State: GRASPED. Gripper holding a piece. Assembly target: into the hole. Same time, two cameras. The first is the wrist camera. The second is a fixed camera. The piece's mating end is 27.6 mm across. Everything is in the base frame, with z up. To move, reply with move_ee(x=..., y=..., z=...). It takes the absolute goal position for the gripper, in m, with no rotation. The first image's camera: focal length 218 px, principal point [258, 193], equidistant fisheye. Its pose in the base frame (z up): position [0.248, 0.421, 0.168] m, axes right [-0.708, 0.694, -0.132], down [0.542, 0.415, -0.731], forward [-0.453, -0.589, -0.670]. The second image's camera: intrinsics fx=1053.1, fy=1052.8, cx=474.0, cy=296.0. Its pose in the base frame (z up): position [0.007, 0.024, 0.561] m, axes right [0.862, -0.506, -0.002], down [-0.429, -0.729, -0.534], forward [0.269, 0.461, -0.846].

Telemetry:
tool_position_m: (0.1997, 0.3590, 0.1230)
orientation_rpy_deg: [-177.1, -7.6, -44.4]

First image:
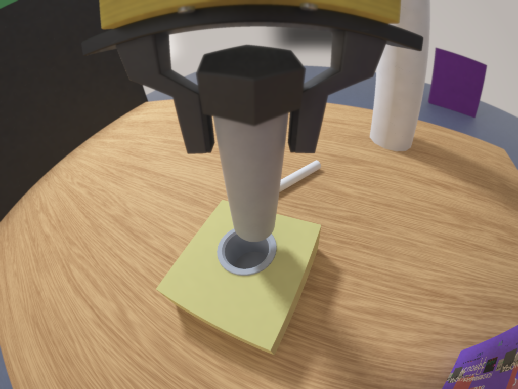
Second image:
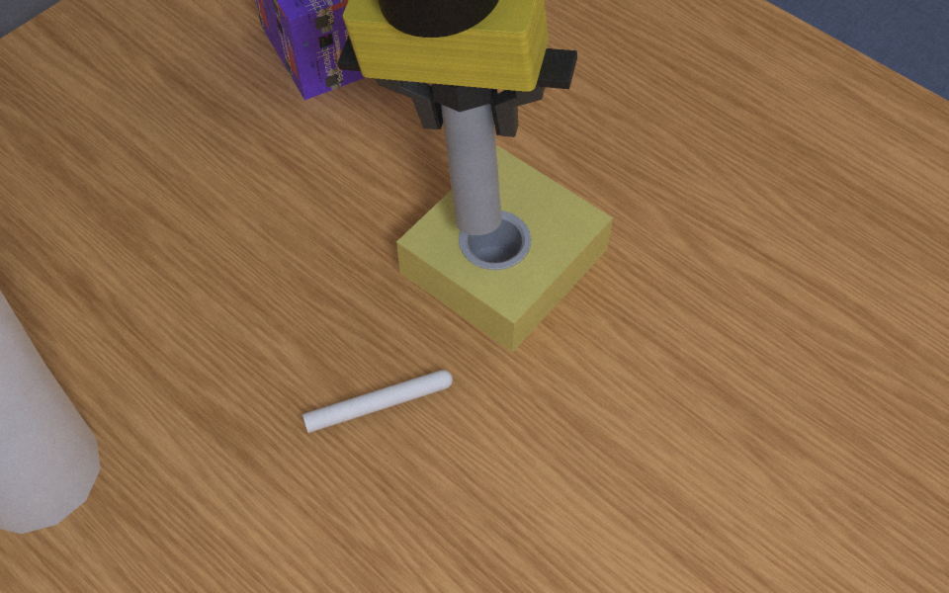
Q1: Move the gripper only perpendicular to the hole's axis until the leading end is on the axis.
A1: move_ee(x=0.2094, y=0.3559, z=0.1230)
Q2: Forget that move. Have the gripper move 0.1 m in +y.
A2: move_ee(x=0.1997, y=0.4590, z=0.1230)
